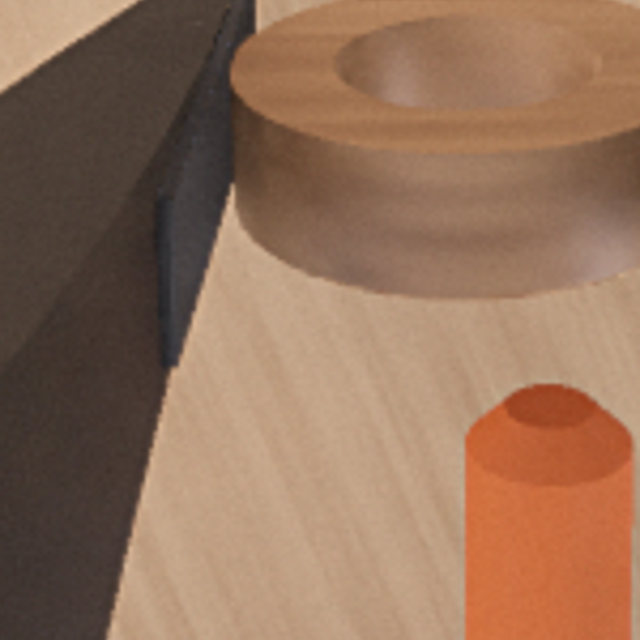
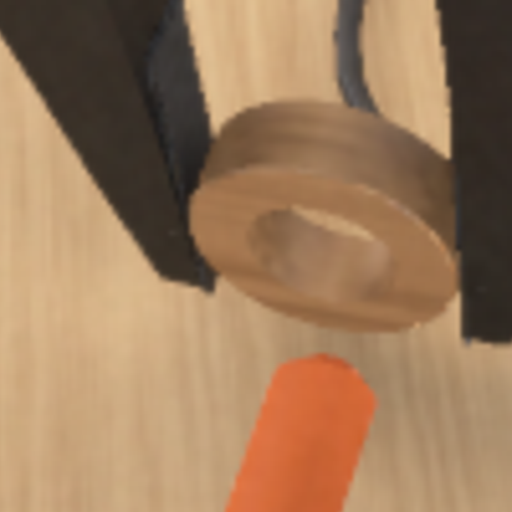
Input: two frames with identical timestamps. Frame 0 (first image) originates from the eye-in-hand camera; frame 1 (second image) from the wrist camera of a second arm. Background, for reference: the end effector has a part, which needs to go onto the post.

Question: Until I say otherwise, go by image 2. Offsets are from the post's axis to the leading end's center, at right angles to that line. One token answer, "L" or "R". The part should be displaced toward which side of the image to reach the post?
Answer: R
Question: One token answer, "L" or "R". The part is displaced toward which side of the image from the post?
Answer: L
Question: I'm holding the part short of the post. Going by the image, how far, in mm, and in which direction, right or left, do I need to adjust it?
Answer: 3.8 mm, right
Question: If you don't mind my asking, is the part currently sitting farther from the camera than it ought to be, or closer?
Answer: farther
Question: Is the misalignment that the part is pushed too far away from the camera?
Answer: Yes
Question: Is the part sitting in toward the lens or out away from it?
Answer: out
